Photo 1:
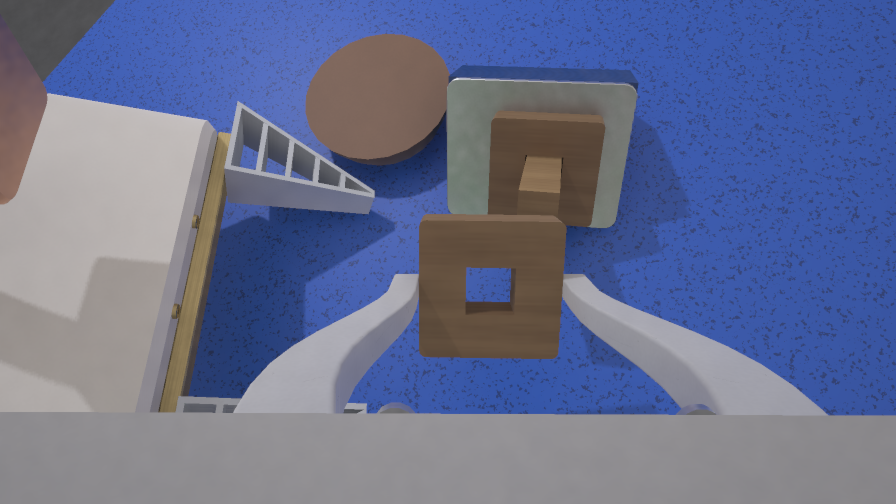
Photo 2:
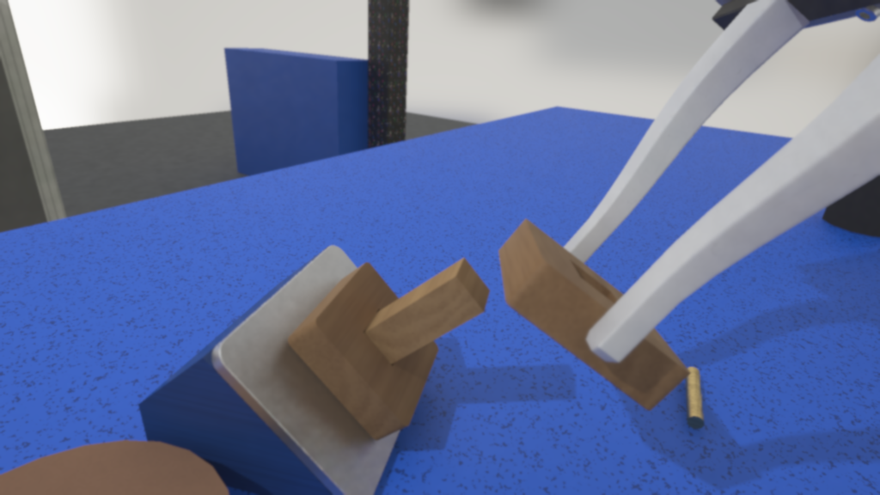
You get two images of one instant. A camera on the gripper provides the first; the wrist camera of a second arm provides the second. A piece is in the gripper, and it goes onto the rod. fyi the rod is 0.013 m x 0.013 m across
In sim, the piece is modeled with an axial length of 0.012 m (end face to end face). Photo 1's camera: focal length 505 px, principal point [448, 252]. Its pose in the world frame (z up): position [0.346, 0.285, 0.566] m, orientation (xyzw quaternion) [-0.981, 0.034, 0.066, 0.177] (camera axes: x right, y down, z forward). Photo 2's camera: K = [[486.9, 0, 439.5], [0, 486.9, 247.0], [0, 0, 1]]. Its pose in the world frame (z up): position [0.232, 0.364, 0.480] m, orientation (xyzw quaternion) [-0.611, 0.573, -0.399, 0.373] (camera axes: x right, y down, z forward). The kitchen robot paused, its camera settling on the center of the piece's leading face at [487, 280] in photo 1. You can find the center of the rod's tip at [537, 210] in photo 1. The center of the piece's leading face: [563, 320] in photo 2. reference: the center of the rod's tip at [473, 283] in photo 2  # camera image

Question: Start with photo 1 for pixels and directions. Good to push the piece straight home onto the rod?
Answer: No. Tilt the piece's rear end 9° left and 17° farther from the camera, pivoting on its leading end. Shift the piece 10.6 mm right and 18.1 mm closer to the camera. Then slide it straight on.
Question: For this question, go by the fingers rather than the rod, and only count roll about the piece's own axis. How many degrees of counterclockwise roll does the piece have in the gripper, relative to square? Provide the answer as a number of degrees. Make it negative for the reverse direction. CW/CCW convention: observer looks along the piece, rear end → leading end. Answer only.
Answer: -1
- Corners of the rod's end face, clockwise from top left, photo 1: [518, 190], [560, 193], [555, 230], [516, 226]
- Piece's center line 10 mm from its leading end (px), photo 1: [490, 289]
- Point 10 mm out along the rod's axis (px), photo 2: [502, 266]
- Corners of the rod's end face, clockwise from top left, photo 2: [464, 257], [490, 290], [484, 312], [455, 276]
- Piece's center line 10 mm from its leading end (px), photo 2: [590, 291]
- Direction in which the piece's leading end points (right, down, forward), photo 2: [-0.60, 0.75, 0.26]
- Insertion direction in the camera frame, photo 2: [-0.76, 0.50, 0.40]
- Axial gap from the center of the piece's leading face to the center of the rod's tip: 19.0 mm
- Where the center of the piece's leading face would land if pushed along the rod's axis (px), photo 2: [502, 351]
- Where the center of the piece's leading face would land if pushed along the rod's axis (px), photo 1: [495, 251]
